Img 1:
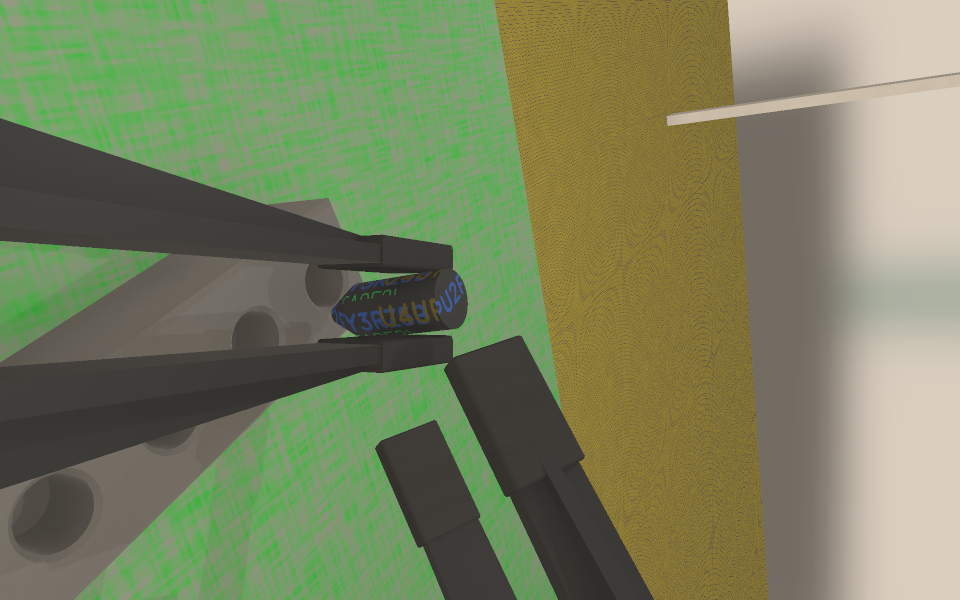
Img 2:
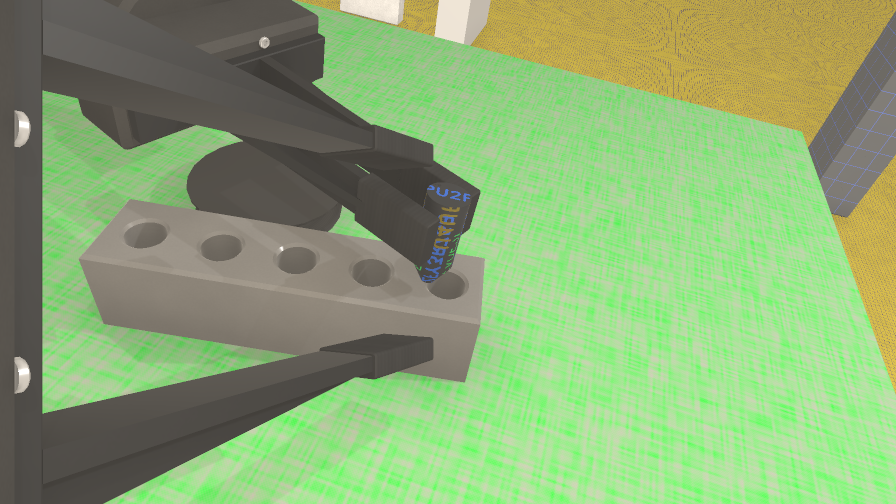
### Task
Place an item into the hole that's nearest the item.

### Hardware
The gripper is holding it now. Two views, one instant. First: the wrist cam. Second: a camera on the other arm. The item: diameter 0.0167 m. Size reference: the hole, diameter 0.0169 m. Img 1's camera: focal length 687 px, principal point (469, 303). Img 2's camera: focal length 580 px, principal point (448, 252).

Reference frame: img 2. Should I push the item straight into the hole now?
No. Tilt the item's tail end 4.2° left and 5.1° toward the camera, pivoting on its tip. Shift the item 8.2 mm right and 7.0 mm away from the camera. Then guide it straight in.

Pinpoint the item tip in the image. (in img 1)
(338, 314)

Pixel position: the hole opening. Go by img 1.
(327, 281)

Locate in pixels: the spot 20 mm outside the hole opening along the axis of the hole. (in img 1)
(377, 280)

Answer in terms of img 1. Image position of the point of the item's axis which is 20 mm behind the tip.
(390, 307)

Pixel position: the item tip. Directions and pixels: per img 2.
(427, 278)

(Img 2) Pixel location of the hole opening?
(446, 282)

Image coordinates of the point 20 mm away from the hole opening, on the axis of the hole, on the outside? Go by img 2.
(453, 248)

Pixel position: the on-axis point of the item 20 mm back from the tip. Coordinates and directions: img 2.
(437, 239)

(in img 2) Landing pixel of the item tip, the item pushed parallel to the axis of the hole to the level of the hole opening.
(425, 290)

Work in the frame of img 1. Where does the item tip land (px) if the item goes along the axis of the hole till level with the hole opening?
(320, 314)
